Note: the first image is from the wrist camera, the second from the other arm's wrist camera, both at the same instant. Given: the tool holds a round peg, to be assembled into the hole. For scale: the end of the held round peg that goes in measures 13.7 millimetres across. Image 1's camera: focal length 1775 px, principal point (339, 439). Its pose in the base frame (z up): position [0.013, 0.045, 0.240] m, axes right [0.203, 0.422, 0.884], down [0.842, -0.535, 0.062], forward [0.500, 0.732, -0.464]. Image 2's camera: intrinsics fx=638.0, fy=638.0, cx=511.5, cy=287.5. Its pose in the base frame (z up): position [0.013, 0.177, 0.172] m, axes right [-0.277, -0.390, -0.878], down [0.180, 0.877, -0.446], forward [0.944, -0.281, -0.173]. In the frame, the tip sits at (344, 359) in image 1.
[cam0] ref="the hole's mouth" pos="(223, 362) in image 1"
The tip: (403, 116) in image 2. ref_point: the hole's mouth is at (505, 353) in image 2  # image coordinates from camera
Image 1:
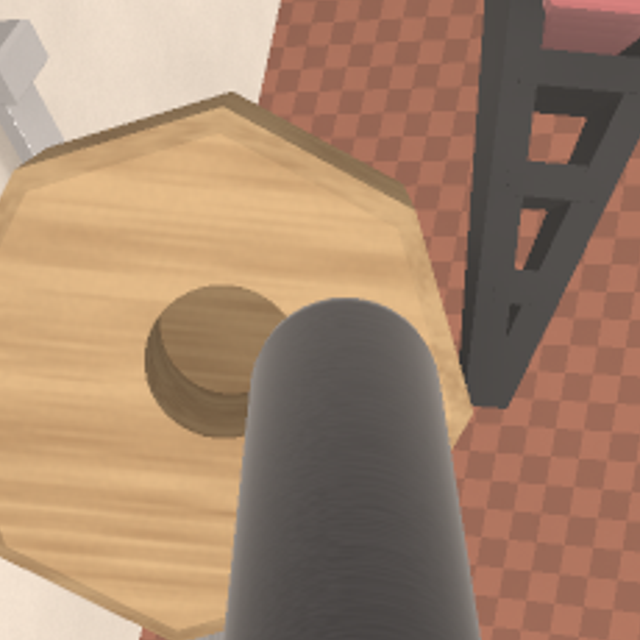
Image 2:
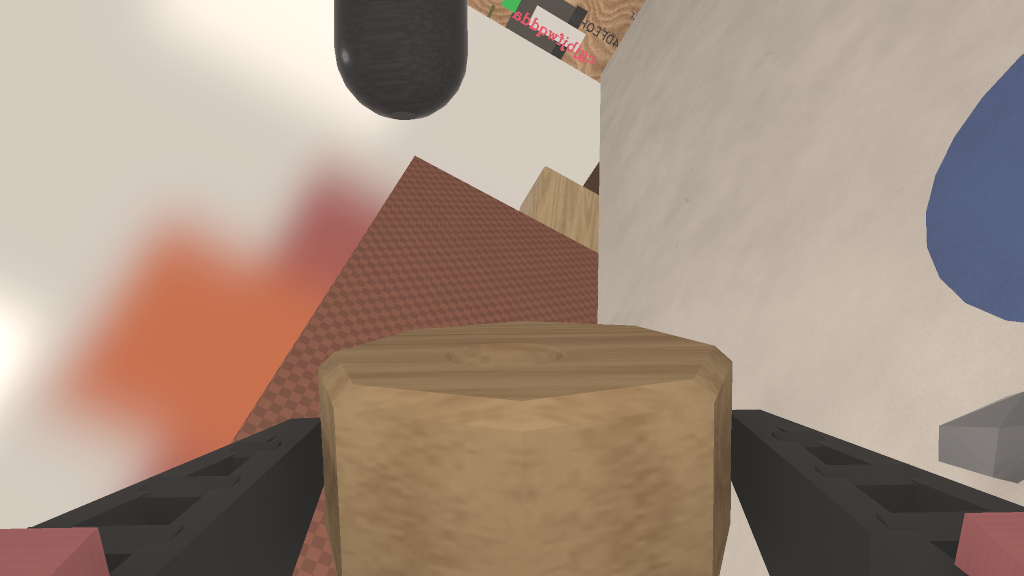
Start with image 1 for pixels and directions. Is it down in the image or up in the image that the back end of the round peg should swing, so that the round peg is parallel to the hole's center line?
Up
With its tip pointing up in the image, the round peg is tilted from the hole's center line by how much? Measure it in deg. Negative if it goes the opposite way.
9
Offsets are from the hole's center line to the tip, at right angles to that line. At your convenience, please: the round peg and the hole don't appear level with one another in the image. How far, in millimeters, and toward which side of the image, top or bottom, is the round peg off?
Toward the top, 6.0 mm
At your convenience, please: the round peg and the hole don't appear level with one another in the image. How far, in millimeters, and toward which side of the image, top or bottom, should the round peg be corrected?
Toward the bottom, 6.0 mm
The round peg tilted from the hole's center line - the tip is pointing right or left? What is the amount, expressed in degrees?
Right, 1°
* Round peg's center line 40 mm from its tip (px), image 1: (350, 618)
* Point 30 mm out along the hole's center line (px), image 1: (204, 448)
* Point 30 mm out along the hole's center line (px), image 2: (499, 94)
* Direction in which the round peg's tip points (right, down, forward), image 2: [0.02, 1.00, -0.05]
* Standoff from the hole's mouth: 26.6 mm
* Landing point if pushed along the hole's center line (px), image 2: (412, 368)
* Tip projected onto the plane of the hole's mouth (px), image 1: (338, 296)
